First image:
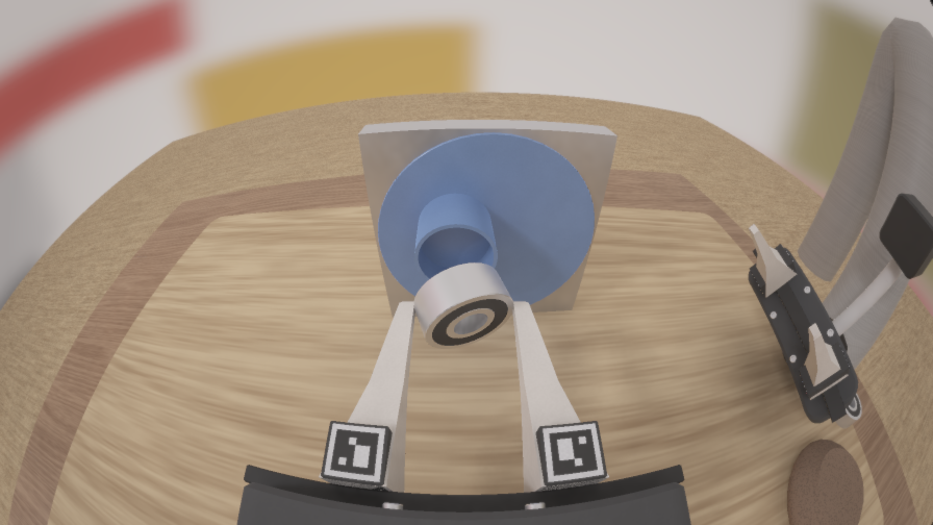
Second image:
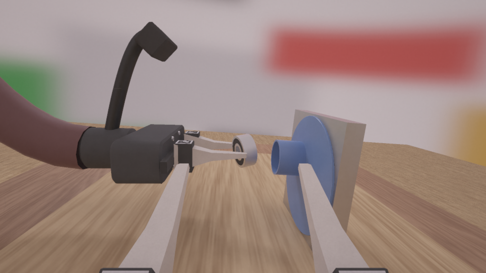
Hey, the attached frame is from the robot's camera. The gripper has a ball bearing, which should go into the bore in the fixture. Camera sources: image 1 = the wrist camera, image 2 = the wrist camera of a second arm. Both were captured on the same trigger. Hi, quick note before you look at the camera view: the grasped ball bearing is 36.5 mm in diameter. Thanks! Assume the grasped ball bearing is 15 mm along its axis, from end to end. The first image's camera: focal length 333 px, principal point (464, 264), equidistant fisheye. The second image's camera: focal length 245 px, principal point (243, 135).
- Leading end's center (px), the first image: (457, 294)
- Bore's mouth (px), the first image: (456, 259)
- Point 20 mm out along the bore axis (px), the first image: (457, 288)
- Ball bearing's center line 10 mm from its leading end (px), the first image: (466, 314)
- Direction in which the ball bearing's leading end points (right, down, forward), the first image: [-0.36, -0.73, 0.59]
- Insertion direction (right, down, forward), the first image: [-0.04, -0.64, 0.77]
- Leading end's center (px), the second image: (249, 149)
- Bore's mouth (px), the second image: (275, 156)
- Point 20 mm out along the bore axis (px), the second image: (258, 155)
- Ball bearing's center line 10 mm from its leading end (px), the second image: (241, 151)
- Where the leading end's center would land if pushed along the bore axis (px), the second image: (275, 151)
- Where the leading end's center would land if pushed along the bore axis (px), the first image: (455, 247)

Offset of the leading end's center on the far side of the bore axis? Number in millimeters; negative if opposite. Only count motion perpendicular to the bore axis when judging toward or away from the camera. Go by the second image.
-2

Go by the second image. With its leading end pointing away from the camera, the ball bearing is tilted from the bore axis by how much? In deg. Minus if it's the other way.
+16

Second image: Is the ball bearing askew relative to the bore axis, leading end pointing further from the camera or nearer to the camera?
Further

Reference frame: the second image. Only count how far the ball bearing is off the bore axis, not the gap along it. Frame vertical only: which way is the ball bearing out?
Toward the top

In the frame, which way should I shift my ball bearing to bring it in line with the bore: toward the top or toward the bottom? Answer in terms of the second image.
bottom

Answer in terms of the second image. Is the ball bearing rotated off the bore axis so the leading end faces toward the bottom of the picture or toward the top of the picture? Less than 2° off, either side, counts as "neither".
Up

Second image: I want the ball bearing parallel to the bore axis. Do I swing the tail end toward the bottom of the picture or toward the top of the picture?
Up

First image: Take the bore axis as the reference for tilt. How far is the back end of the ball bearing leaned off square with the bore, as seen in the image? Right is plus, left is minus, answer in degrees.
18°

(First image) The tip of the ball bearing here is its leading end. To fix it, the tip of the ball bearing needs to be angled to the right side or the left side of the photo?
It needs to be angled to the right side.
